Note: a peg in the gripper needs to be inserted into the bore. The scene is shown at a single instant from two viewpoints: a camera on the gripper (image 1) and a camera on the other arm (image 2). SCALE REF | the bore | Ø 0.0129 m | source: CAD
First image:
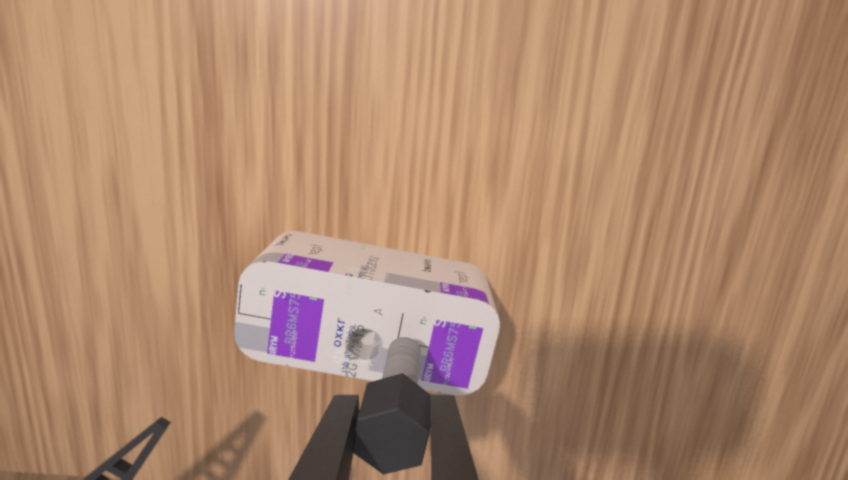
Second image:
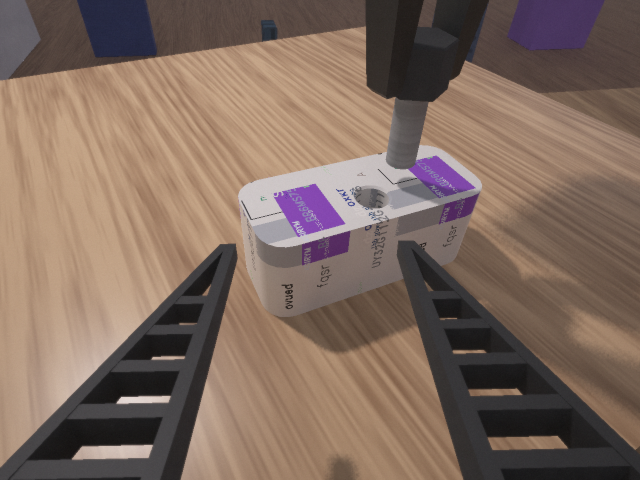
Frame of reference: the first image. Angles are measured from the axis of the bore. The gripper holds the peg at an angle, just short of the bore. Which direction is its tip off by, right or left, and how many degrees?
Right, 2 degrees
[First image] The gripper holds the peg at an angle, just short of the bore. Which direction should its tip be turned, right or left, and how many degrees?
Left, 2 degrees
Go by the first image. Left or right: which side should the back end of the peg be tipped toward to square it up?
Right
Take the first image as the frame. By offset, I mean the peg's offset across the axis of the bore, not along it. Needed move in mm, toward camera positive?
-5.6 mm
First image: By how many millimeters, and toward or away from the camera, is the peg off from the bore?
5.6 mm toward the camera.
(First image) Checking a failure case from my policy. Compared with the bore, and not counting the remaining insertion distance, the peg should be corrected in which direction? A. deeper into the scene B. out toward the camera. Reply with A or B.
A
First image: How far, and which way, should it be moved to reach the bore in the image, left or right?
14.6 mm left
